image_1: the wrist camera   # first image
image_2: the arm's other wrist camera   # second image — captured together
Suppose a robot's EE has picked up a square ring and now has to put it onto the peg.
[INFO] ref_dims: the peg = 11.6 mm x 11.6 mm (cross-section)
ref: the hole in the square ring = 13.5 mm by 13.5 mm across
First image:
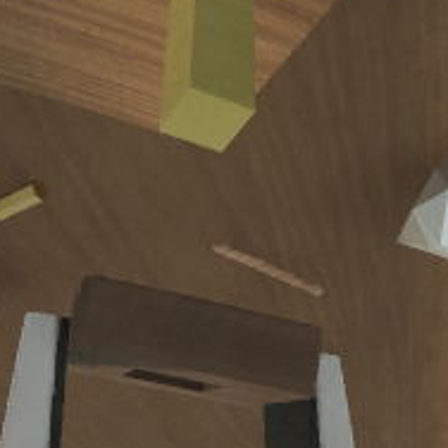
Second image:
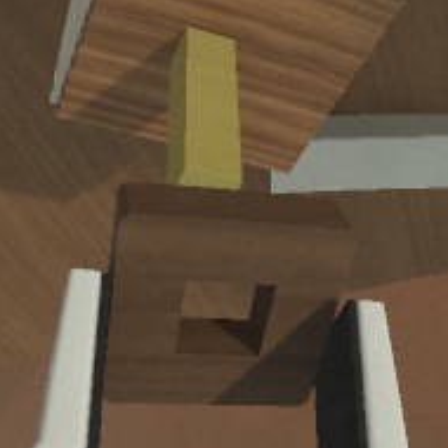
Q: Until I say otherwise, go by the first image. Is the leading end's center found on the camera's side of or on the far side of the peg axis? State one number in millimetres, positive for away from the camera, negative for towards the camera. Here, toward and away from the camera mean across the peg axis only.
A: 12
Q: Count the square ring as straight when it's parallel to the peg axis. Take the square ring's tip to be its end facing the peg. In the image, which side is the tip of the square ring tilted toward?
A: Right
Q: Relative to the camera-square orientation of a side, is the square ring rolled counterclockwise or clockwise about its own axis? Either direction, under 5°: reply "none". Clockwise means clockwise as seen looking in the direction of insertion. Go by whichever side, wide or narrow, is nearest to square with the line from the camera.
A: clockwise
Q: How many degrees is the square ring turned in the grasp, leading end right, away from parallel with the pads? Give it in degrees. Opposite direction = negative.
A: 4.3
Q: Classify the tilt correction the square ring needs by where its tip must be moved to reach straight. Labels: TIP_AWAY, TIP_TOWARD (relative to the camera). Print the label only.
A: TIP_AWAY
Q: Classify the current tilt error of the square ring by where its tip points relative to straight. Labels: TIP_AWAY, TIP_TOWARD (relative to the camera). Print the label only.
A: TIP_TOWARD
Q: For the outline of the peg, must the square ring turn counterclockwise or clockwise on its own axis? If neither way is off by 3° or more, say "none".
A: clockwise
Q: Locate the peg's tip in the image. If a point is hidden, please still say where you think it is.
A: (206, 121)
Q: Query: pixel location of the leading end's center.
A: (182, 319)
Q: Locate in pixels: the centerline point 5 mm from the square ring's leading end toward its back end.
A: (176, 350)
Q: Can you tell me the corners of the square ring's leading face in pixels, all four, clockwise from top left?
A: (85, 272), (328, 329), (253, 353), (64, 313)
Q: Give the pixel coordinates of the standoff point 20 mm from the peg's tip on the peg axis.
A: (203, 218)
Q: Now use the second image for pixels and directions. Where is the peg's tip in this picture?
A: (203, 195)
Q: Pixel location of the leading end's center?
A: (215, 283)
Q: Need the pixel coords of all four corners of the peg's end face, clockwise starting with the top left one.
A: (185, 168), (242, 183), (220, 220), (165, 207)
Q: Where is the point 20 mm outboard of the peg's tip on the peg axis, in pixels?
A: (204, 276)
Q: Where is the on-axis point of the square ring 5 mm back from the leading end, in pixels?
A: (219, 301)
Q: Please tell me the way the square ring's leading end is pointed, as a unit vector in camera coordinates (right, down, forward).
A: [-0.19, -0.67, 0.72]
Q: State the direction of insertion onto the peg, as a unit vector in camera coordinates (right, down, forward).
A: [-0.05, -0.88, 0.48]
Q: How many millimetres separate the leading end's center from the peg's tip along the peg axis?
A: 31 mm
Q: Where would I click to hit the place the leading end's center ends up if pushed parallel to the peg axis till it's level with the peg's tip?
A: (212, 151)
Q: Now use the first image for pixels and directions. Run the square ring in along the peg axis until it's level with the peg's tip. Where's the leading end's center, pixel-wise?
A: (189, 166)
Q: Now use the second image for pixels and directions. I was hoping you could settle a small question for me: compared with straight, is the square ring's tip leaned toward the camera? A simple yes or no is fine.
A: No
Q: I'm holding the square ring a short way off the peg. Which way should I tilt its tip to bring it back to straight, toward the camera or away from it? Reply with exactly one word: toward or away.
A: toward
